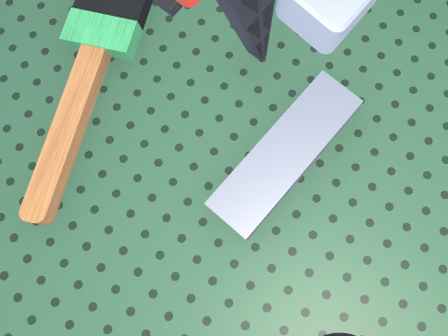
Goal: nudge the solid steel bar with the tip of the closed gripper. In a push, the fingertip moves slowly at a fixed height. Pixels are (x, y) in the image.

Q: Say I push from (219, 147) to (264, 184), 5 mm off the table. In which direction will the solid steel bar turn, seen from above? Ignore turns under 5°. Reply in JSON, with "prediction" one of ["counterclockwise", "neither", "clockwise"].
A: {"prediction": "counterclockwise"}
